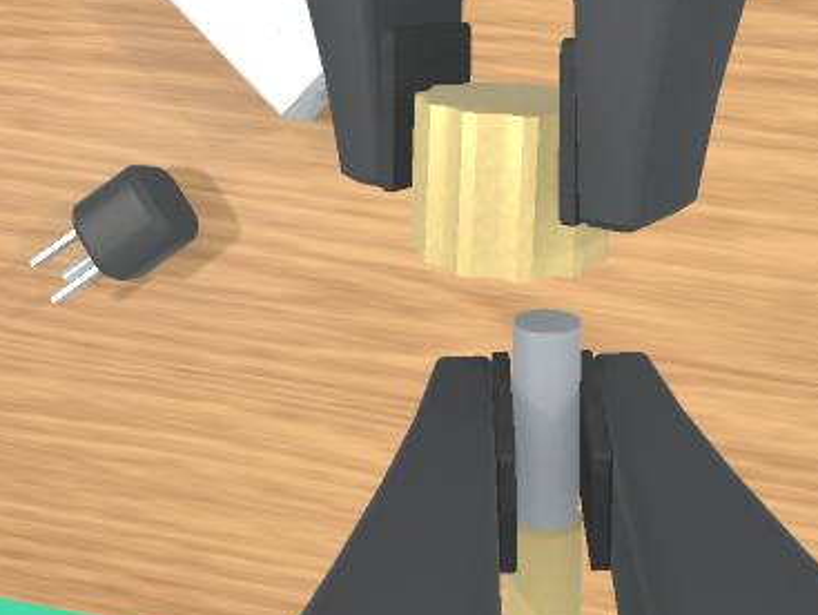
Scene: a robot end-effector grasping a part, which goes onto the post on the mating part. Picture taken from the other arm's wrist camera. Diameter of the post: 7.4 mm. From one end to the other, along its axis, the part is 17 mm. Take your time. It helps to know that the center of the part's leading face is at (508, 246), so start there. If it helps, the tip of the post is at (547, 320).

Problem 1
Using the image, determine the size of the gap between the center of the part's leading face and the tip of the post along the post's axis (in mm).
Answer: 8.1 mm

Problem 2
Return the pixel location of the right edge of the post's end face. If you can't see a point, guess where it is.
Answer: (581, 321)

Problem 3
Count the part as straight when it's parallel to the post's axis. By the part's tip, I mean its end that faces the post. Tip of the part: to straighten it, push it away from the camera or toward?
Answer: Toward

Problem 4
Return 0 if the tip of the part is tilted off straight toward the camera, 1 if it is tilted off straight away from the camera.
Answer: 1

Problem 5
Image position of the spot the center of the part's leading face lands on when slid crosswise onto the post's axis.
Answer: (547, 248)

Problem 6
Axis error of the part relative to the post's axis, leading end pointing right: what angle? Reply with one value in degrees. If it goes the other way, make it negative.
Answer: -2

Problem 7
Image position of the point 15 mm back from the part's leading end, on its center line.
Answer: (514, 111)

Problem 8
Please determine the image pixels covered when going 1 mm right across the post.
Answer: 9.2

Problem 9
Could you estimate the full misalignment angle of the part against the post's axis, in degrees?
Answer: 3°
